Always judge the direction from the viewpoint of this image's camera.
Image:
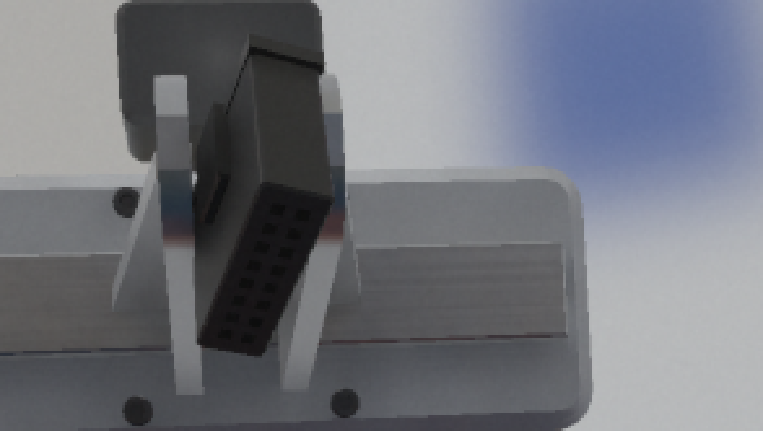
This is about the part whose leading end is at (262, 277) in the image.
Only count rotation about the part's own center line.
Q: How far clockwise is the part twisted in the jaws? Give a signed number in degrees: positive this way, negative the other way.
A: 17.5
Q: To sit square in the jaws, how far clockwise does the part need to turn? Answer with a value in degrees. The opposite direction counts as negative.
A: -17.5
